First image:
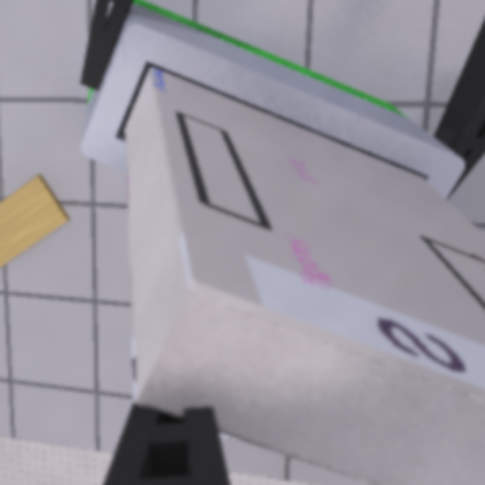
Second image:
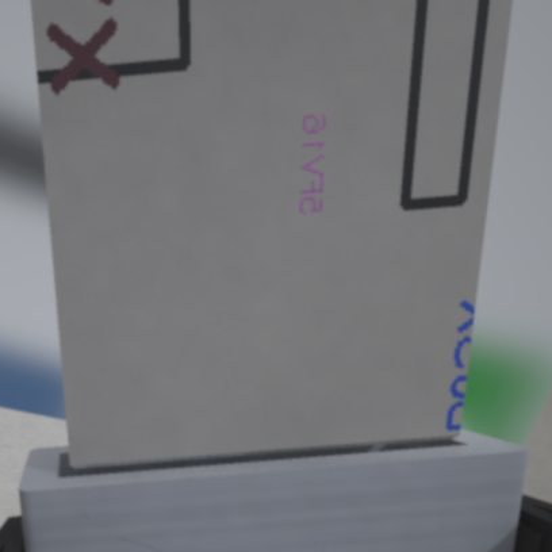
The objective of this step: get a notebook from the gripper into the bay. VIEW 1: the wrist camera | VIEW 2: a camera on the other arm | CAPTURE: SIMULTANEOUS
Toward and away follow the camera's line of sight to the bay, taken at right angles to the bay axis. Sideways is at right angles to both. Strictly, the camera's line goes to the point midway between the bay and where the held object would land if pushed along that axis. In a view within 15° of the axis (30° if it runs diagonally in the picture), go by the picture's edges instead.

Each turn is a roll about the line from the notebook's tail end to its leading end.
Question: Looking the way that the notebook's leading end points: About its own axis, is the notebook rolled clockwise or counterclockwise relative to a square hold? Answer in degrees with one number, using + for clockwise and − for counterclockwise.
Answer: 26.8
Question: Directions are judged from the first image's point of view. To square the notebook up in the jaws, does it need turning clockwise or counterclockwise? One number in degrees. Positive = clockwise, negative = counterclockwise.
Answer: -26.8
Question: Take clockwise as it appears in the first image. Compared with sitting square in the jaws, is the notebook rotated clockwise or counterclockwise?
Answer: Clockwise
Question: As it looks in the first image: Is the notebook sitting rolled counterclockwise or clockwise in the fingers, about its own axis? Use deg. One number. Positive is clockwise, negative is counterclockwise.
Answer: 26.8
